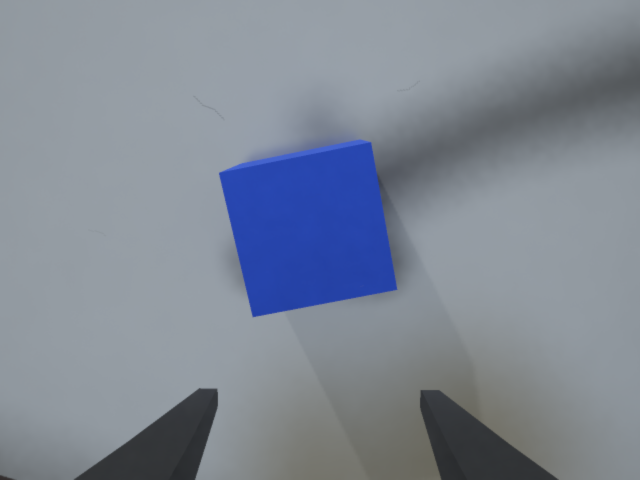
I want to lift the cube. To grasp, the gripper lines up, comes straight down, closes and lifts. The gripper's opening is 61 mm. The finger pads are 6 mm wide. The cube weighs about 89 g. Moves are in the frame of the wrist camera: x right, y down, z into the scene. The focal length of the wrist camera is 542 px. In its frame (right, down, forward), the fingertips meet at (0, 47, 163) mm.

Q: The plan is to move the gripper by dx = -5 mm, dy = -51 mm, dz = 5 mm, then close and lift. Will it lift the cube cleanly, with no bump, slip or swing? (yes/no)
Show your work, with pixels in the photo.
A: Open fingertips: (203, 228) and (399, 230)
Their height above the table: 43 mm
Way in: clear.
The fingers overlap it by 3 mm from their tips.
Width at the pads: 47 mm
Once gripped, the pads press on it about 10° from head-on.
Weight: about 89 g
Center of mass: (311, 220), 0 mm horizontally from the middle of where it's gripped
The pads can hold that.
Answer: yes

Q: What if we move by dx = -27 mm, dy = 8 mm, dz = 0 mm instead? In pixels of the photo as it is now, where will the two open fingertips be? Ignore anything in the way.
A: (128, 423) and (330, 424)

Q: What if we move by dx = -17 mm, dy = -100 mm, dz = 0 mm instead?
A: (162, 65) and (364, 66)

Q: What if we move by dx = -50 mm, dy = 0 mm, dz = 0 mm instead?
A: (52, 396) and (255, 397)

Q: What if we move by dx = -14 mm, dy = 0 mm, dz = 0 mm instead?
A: (171, 396) and (373, 397)
